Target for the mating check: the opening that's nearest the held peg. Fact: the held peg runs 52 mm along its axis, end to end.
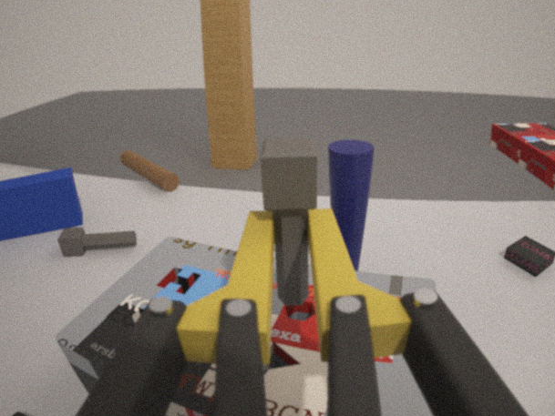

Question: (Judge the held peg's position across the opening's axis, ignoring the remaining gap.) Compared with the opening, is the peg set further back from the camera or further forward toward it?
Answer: Further forward
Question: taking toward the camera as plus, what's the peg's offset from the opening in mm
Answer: +7 mm
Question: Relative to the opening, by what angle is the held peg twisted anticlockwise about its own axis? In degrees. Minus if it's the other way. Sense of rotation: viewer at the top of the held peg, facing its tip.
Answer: 19
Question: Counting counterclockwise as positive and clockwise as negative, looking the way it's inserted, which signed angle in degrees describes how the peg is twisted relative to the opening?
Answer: 19°
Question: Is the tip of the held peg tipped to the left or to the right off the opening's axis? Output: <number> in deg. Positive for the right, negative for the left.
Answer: 0
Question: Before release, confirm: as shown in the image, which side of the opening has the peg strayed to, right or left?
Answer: Left
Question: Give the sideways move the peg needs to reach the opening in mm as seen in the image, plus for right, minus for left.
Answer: +2 mm
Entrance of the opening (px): (300,309)
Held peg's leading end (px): (293,296)
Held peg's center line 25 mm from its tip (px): (291,233)
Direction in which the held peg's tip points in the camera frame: [0.03, 0.96, 0.29]
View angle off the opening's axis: 46 deg
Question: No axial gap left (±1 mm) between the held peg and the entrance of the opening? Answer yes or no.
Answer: No
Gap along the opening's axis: 13 mm
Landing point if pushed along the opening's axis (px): (294,323)
